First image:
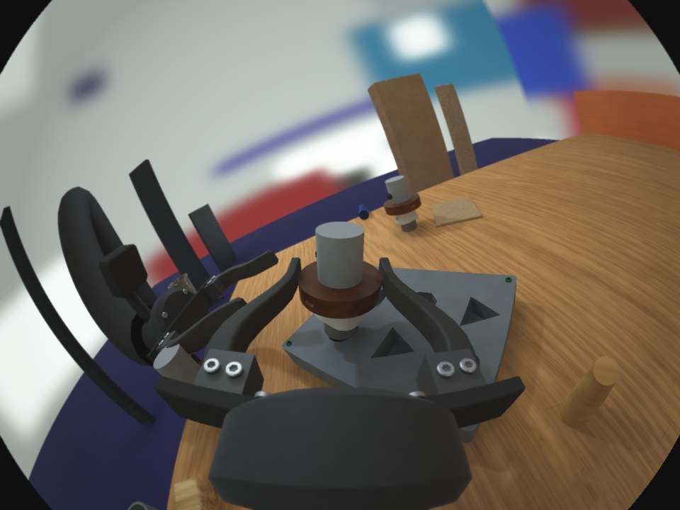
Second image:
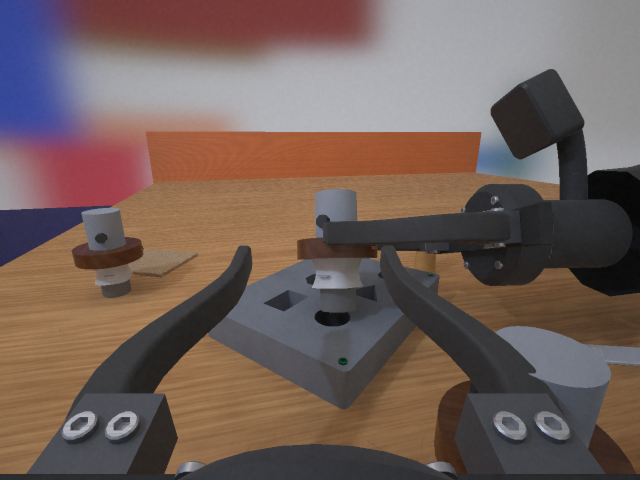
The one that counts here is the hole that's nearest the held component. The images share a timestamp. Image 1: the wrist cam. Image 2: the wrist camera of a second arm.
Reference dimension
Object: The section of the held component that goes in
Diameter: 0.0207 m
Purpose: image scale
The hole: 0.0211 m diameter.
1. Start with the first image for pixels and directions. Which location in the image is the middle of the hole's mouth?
(342, 329)

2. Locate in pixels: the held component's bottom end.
(340, 329)

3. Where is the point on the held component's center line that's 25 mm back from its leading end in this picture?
(340, 298)

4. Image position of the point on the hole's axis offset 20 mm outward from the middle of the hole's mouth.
(330, 308)

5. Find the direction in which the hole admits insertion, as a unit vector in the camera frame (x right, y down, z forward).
[0.37, 0.84, 0.41]

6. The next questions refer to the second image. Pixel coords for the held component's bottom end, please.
(338, 310)

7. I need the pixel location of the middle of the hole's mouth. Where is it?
(332, 316)

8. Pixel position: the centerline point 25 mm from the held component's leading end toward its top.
(337, 266)

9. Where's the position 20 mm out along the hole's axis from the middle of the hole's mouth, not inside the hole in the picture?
(332, 285)

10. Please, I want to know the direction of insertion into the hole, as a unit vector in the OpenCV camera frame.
[0.00, 0.95, 0.30]

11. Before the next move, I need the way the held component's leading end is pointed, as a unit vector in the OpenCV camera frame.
[0.02, 1.00, -0.07]

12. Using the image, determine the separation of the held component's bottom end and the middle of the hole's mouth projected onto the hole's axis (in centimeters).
0.4

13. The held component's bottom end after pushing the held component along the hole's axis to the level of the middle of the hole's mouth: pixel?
(338, 316)

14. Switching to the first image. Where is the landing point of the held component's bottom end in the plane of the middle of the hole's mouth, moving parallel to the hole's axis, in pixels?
(342, 333)

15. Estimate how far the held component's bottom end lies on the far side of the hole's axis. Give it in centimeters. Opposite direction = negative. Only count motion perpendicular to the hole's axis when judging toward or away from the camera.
-0.3

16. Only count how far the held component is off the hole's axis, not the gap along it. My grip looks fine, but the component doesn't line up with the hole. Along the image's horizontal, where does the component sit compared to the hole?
To the left of it.

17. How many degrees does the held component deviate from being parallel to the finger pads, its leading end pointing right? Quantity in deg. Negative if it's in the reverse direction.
0

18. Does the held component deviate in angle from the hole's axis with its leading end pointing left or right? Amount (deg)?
20 deg left

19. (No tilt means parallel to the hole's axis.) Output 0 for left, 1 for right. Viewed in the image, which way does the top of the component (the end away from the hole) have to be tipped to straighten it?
0

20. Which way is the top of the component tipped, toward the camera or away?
toward
